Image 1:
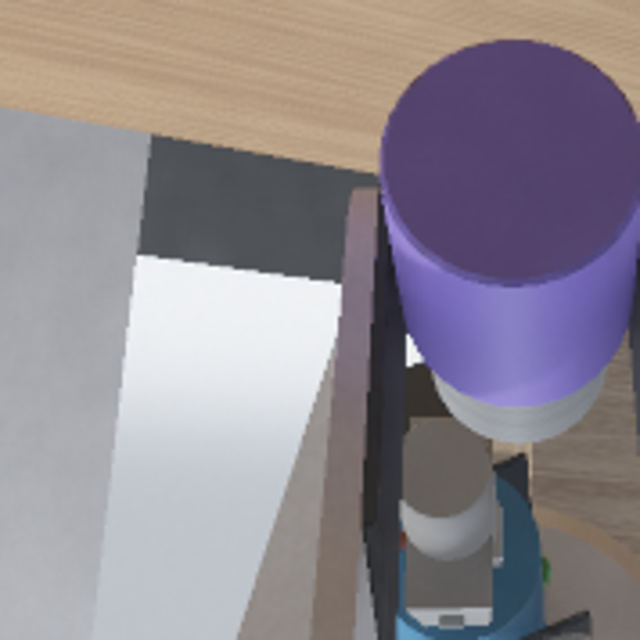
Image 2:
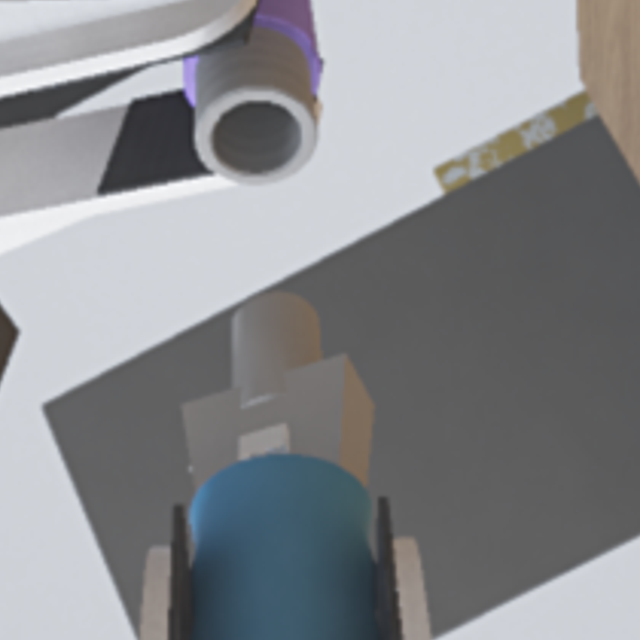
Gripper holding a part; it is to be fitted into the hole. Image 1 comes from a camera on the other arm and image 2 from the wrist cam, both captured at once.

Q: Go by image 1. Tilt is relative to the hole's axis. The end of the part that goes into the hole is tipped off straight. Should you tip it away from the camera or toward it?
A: toward

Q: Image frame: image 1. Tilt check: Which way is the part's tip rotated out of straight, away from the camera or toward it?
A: The tip is rotated 2° away from the camera.

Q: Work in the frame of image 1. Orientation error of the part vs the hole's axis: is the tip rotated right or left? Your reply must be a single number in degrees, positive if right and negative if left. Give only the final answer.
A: -1

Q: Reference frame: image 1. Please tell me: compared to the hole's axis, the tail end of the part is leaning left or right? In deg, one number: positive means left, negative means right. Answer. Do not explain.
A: -1

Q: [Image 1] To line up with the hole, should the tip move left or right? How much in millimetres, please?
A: 8 mm right

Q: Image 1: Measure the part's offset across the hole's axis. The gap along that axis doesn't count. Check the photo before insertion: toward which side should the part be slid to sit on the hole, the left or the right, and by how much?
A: The right, 8 mm

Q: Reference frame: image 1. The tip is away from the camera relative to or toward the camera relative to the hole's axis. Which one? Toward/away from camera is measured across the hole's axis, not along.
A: Toward
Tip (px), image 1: (441, 467)
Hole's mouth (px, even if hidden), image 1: (519, 353)
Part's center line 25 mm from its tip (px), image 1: (456, 545)
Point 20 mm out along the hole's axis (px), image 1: (522, 428)
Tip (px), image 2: (275, 322)
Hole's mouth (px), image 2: (257, 139)
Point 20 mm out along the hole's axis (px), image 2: (265, 245)
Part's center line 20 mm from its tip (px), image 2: (279, 456)
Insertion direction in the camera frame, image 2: [-0.08, -0.63, 0.77]
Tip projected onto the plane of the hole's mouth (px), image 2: (264, 190)
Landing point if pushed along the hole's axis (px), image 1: (427, 381)
